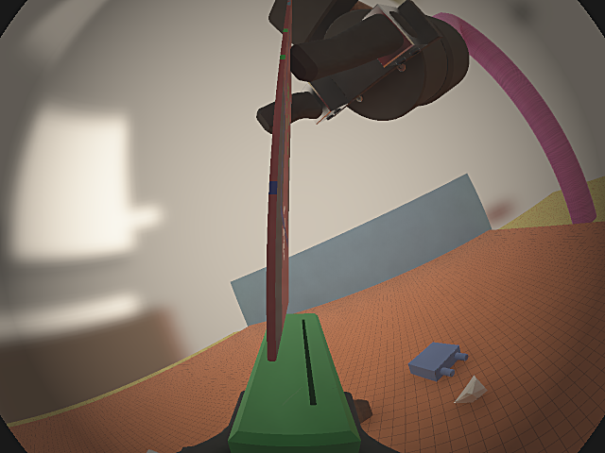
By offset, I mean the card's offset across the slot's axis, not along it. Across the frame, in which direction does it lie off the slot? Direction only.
left
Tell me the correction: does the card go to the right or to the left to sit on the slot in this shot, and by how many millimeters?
To the right, 5.7 millimeters
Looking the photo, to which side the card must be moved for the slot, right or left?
Right
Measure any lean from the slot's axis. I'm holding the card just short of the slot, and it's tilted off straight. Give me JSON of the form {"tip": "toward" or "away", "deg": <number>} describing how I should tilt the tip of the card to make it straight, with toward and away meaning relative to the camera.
{"tip": "away", "deg": 8.1}
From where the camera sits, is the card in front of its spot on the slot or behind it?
in front
